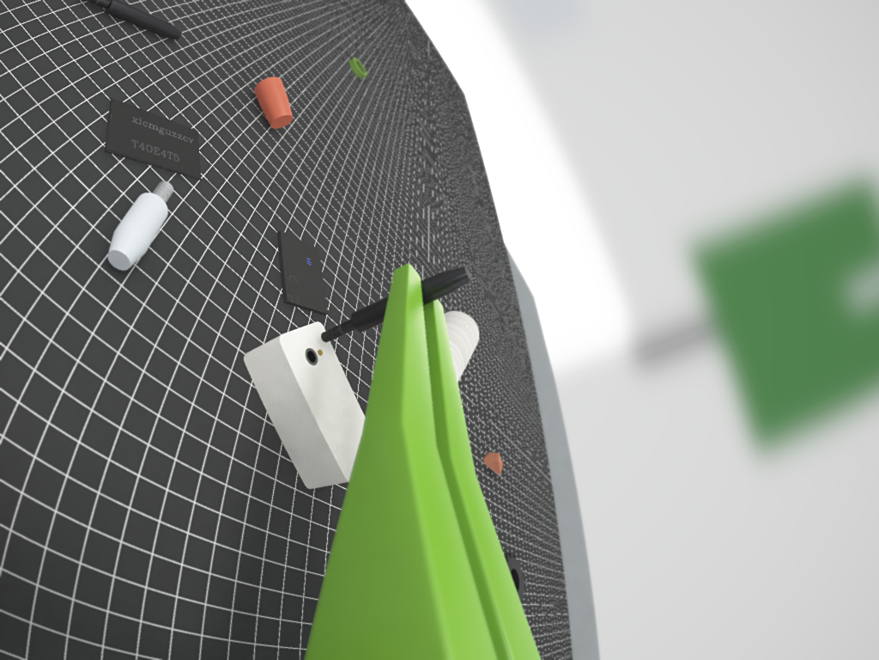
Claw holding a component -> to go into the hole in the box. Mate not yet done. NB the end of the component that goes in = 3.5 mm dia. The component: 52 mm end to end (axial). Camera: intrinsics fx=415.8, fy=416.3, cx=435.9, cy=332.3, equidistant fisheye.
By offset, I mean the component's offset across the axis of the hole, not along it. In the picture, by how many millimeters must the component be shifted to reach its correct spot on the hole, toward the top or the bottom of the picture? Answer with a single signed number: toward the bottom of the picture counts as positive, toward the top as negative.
+4 mm

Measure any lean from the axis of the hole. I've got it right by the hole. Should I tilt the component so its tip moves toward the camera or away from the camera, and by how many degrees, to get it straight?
Tip away from the camera, 2°

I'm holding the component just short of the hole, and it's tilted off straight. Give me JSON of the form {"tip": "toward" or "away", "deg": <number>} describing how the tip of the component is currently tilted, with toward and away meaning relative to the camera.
{"tip": "toward", "deg": 2}

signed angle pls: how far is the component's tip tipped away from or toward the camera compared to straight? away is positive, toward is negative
-2°

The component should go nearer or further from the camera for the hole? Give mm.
Nearer, 8 mm.

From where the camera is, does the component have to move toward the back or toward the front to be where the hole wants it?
front
